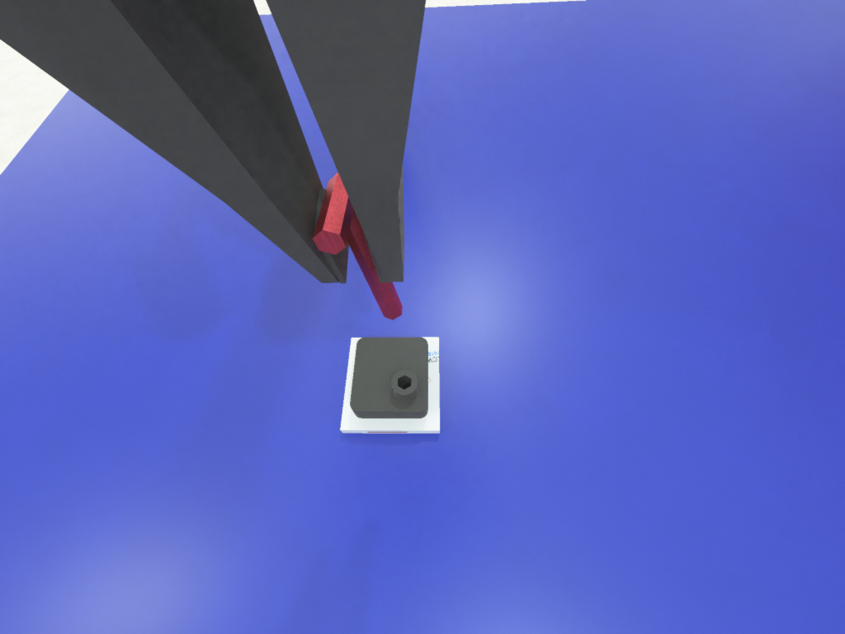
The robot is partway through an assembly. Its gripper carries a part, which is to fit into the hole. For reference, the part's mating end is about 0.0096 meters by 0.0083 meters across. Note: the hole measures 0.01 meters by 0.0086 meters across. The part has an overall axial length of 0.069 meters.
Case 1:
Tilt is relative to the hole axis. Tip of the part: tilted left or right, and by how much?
Right by 9°
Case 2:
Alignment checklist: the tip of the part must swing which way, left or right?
left
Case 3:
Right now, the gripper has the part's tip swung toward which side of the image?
Right
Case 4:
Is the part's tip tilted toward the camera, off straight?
Yes.
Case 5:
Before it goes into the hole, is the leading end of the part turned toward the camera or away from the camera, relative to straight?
toward
